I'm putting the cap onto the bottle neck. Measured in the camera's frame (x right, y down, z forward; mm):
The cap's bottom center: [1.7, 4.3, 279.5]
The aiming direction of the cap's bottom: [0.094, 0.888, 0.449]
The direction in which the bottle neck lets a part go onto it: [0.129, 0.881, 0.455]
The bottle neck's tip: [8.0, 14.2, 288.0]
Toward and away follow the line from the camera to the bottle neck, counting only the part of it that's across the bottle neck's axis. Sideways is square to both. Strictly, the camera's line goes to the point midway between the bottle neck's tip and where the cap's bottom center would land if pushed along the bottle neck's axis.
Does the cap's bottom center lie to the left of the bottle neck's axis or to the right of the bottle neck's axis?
Left
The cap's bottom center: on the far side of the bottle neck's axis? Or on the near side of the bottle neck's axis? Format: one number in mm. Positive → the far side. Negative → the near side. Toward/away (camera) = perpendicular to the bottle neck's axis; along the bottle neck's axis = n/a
-2.8
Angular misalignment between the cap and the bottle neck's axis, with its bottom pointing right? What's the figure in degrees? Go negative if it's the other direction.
-2.1
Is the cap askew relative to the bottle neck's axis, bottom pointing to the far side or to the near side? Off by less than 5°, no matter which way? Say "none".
none
